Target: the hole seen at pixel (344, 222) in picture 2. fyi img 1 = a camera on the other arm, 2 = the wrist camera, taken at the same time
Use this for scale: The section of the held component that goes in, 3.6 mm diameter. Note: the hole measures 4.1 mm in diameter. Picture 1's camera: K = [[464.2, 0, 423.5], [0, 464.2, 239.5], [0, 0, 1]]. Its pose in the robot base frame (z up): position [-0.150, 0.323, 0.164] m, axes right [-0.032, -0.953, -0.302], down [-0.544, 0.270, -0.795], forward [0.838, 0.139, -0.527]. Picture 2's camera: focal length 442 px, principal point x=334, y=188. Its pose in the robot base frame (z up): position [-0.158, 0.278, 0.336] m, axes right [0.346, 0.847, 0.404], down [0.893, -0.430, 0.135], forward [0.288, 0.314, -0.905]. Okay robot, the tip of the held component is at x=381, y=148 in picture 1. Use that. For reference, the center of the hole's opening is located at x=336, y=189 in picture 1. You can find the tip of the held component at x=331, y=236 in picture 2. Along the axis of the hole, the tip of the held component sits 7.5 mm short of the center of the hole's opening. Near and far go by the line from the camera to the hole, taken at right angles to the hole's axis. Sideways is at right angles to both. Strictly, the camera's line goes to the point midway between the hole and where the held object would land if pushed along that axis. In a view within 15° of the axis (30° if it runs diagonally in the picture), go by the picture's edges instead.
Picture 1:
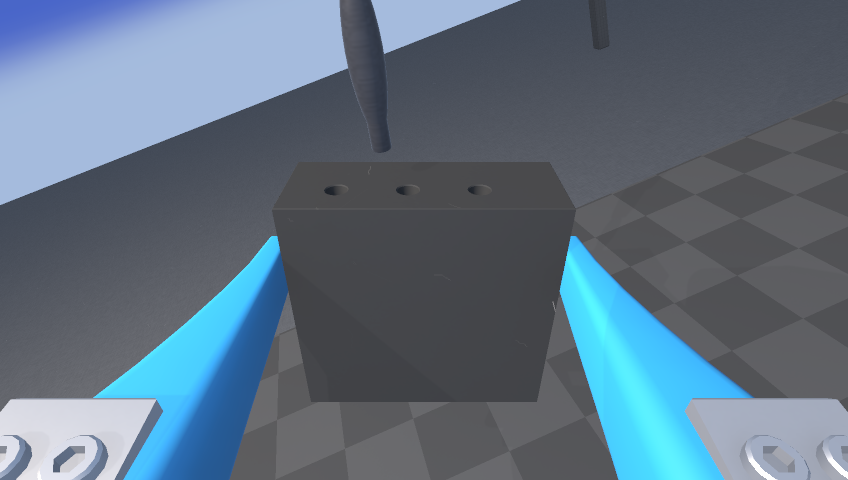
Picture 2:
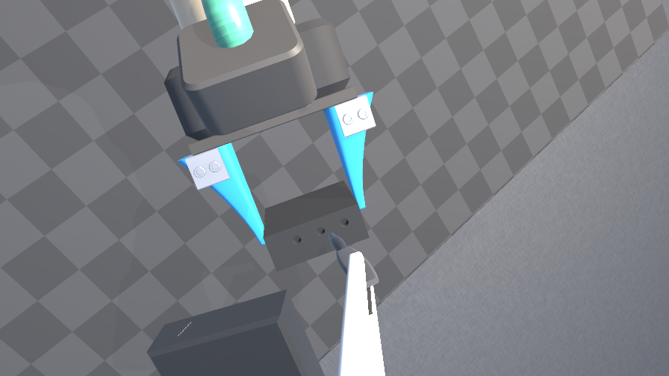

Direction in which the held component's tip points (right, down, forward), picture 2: [-0.20, -0.14, 0.97]
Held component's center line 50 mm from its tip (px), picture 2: x=356, y=266
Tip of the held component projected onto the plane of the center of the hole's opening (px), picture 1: x=383, y=185

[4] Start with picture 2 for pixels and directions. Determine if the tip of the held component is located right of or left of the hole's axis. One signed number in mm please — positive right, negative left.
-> -8.7

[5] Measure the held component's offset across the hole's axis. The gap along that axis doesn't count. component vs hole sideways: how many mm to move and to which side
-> 8.7 mm, right
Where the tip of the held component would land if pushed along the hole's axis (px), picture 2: x=329, y=230

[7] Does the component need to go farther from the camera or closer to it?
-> Closer to the camera, by 1.3 mm.

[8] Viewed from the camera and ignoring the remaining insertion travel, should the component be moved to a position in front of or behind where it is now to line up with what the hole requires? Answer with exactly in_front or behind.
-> in_front
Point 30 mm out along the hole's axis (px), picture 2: x=354, y=244
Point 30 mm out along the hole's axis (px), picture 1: x=315, y=9

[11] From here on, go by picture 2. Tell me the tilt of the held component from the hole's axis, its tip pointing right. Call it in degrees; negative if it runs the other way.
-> -6

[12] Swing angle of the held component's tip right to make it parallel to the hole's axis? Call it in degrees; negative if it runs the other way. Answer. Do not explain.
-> 6
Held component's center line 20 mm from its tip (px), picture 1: x=360, y=29

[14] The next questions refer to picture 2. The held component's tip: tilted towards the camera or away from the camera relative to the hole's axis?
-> Away

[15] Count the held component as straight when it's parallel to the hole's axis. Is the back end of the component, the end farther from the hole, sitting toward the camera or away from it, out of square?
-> Toward the camera
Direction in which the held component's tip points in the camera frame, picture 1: [0.11, 0.78, 0.61]
